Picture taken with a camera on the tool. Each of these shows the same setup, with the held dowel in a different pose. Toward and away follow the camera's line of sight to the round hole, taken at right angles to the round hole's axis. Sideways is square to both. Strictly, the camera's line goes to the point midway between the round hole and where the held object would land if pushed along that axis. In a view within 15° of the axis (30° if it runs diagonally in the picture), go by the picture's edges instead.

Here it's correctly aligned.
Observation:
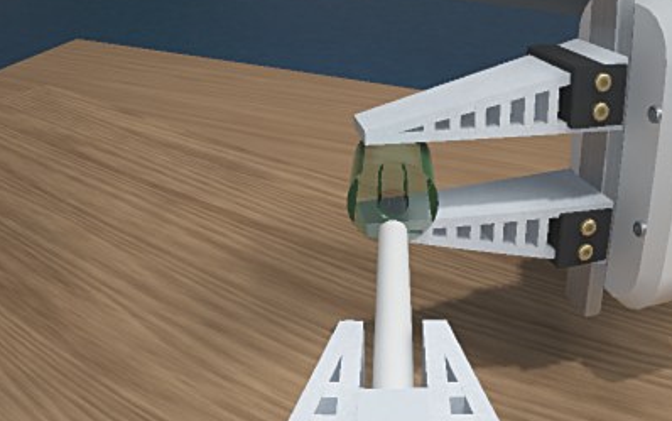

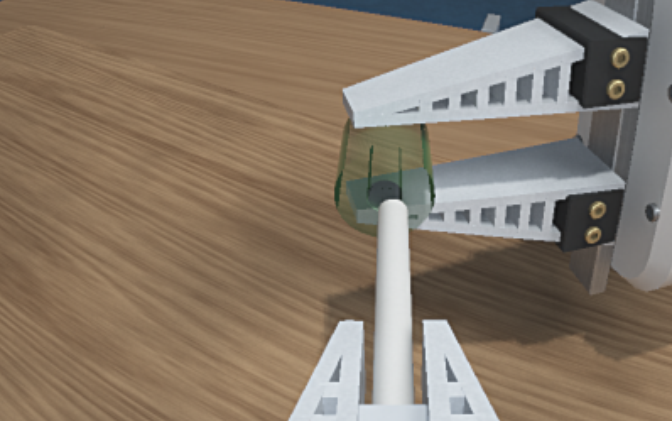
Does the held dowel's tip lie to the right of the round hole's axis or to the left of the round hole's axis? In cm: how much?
right, 0.18 cm
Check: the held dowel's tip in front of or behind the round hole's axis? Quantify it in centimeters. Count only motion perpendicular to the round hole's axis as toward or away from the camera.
behind, 0.18 cm
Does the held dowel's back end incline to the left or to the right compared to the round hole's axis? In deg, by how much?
0°
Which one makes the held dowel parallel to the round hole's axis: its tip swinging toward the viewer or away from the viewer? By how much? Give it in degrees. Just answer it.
0°

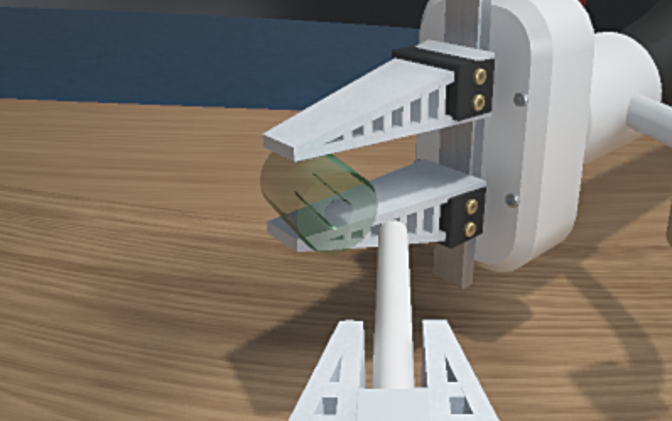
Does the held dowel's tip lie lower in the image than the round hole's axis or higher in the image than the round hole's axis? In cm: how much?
higher, 0.46 cm
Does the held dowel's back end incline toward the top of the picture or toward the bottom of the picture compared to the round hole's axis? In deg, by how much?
down, 21°
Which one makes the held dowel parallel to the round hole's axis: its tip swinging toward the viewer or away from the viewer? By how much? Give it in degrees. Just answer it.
toward, 21°

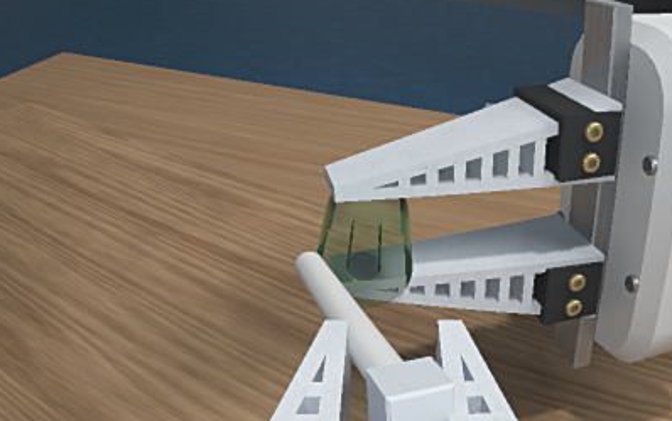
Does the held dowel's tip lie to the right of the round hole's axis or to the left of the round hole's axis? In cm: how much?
left, 1.19 cm
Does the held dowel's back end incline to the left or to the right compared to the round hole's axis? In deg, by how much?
right, 18°
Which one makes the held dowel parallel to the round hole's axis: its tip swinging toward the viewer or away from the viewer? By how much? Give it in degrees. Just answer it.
toward, 13°
